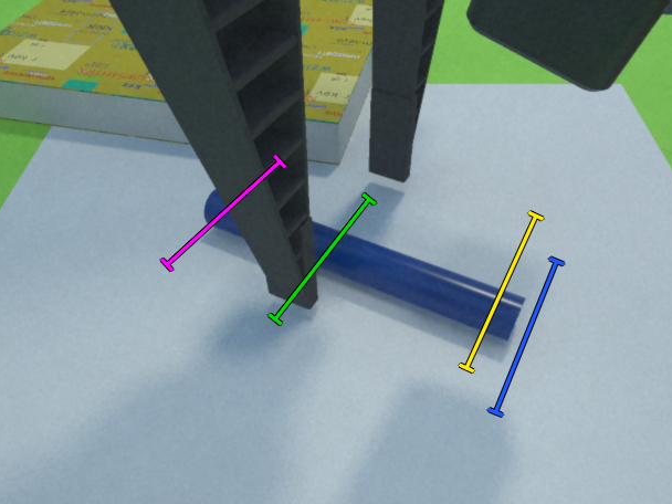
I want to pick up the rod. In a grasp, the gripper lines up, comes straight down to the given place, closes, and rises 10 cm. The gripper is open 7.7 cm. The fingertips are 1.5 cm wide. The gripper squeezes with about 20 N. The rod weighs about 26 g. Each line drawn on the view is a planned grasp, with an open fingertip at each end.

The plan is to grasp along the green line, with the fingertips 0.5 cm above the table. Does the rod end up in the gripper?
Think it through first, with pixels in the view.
Open fingertips: (275, 319) and (369, 199)
Way in: clear.
The fingers overlap it by 1.2 cm from their tips.
Width at the pads: 1.6 cm
Once gripped, the pads press on it head-on.
Weight: about 26 g
Center of mass: (353, 258), 1.2 cm horizontally from the middle of where it's gripped
The pads can hold that.
Answer: Yes.
